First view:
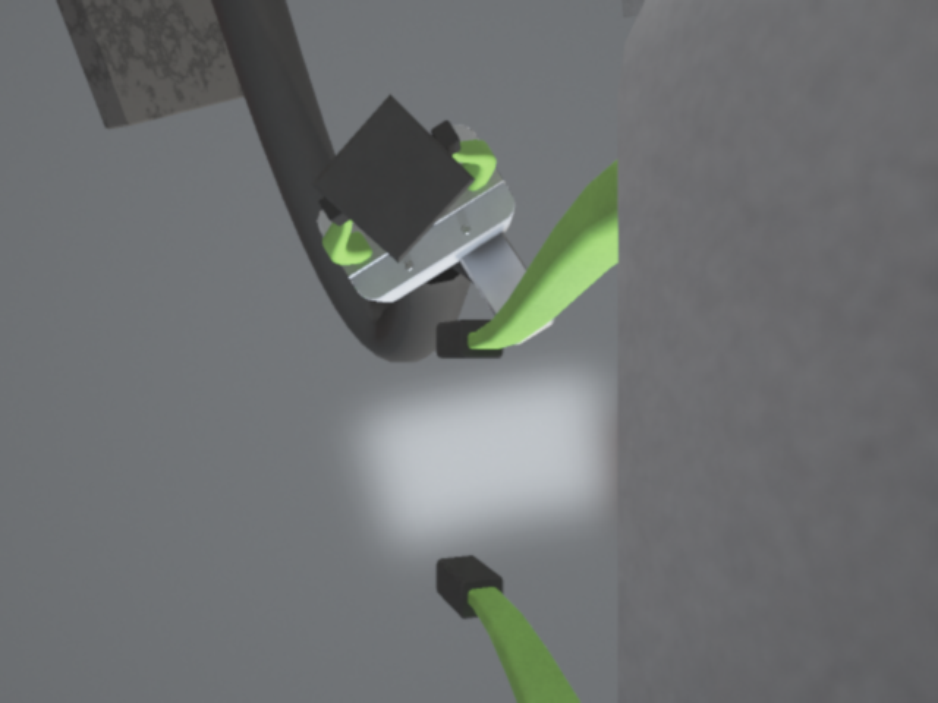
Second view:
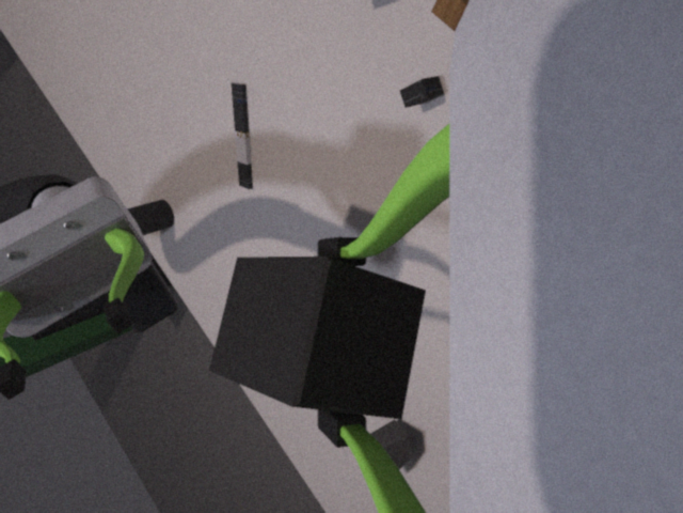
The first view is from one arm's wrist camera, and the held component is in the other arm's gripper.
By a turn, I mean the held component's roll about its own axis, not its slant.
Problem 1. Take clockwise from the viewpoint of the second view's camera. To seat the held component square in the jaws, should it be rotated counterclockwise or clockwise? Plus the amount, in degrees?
Counterclockwise, 15°
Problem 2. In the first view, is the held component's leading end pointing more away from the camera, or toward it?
Toward
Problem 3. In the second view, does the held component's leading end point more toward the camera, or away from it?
Away
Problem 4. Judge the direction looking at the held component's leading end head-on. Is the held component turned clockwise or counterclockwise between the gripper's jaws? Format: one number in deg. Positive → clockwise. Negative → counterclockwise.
-15
